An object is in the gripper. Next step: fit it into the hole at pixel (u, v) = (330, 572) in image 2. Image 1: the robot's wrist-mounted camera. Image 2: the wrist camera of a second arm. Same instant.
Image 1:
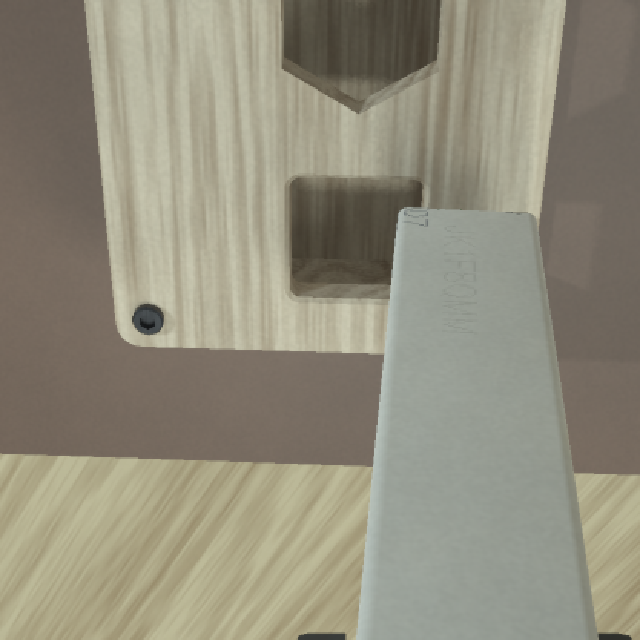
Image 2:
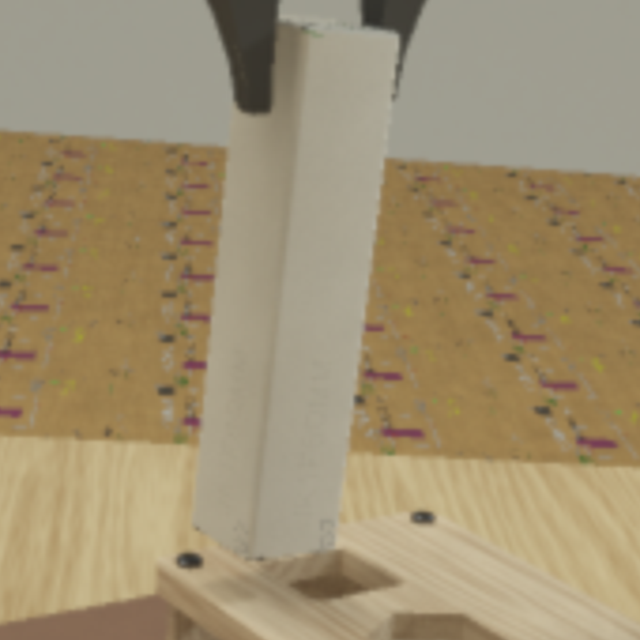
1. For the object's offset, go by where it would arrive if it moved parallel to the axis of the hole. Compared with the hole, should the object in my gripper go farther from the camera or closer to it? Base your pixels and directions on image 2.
It should go farther from the camera.
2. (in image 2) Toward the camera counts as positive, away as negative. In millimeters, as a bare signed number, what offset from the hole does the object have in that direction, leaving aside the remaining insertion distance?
9
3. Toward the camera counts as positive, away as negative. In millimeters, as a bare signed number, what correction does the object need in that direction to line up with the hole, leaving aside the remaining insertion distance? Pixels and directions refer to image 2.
-9
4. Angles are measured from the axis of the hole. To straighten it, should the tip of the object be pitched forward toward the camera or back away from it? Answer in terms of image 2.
The tip should be pitched back away from the camera.
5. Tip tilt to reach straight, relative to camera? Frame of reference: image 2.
2° away from the camera.
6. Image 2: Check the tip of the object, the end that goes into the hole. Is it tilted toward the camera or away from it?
Toward the camera
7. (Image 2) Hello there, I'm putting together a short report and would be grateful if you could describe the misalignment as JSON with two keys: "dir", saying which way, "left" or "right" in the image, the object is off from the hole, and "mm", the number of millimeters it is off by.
{"dir": "left", "mm": 13}
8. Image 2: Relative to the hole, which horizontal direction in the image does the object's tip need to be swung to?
Right
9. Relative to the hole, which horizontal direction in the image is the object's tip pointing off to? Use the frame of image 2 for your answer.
Left
